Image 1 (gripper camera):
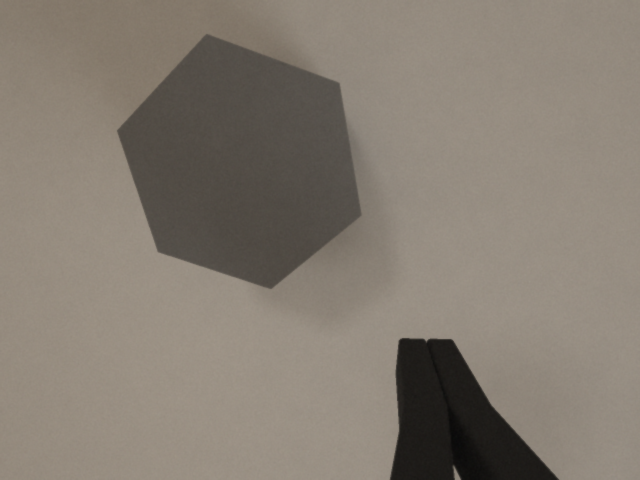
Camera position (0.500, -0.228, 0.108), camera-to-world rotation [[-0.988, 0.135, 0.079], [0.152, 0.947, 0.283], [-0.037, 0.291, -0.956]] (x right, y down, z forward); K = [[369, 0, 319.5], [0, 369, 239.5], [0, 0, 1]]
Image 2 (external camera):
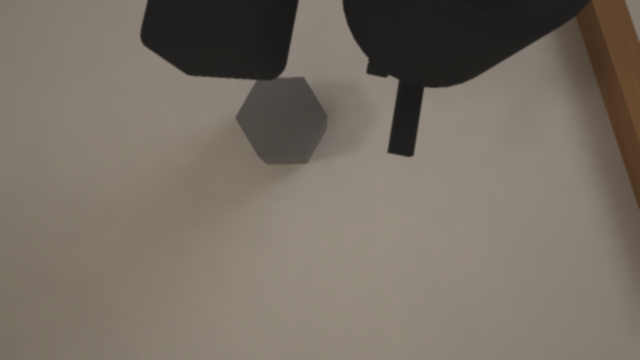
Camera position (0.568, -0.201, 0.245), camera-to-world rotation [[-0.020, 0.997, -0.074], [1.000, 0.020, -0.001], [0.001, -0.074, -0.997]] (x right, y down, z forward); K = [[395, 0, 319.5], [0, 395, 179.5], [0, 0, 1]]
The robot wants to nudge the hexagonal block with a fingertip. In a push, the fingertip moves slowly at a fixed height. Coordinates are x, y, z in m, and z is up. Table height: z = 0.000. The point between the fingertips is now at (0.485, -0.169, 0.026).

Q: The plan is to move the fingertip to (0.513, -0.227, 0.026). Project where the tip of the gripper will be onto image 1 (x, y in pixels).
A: (273, 142)

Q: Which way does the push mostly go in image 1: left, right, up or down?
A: up

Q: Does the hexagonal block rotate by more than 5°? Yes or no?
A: Yes

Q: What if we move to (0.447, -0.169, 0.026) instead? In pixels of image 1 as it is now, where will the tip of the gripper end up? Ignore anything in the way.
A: (581, 340)

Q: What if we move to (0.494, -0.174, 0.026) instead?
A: (388, 343)

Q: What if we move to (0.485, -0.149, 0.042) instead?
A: (446, 473)

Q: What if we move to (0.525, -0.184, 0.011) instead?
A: (269, 298)
